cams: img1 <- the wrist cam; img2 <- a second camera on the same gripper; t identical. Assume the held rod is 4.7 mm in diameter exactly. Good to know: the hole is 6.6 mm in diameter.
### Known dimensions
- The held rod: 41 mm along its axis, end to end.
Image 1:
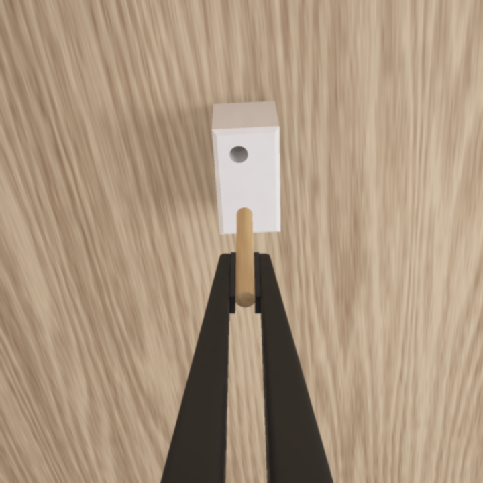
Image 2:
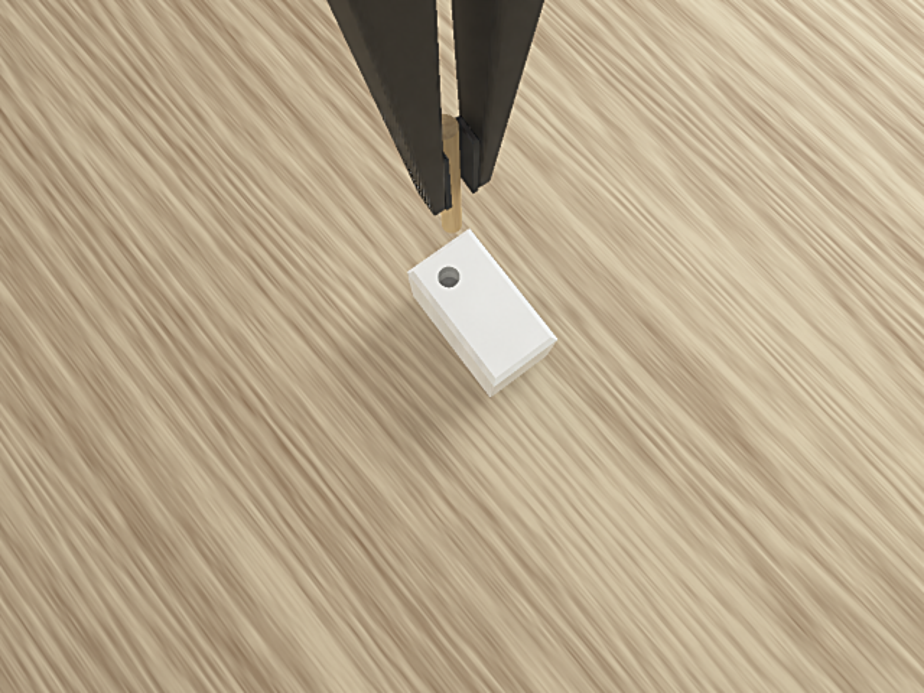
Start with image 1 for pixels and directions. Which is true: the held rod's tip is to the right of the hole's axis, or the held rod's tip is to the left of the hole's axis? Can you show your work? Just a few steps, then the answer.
Leading end at [244, 214], hole at [238, 154]
Gap along the axis ≈ 39.1 mm
Pushed straight in, it lands at [242, 157]
Its miss has a component of 3.4 px right
Scale that way ≈ 2.86 px/mm
Offset = 3.4 / 2.86 = 1.2 mm
Answer: right

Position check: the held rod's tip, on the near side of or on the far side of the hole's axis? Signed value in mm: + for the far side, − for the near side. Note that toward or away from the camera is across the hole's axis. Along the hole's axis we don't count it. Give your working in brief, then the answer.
Image 1: leading end at [244, 214], hole at [238, 154]
Image 2: leading end at [452, 223], hole at [448, 277]
Let g be the gap along the axis, d the offset away from image 1's camera, and s the offset to the right in image 1
s ≈ 1.2 mm
In image 1 it looks 17.5 mm out along the axis: 0.42 g + 0.91 d - 0.01 s = 17.5
In image 2 it looks 12.1 mm out along the axis: 0.32 g - 0.81 d + 0.5 s = 12.1
Solving: g = 39.0 mm, d = 1.2 mm
Answer: 1.2
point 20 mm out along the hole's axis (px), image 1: [239, 181]
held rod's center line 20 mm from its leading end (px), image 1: [244, 251]
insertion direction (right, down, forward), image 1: [-0.02, -0.55, 0.84]
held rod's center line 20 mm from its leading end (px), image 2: [448, 183]
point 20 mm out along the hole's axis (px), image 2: [447, 252]
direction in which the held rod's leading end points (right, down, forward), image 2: [0.02, 0.20, 0.98]
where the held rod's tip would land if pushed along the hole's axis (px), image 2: [454, 277]
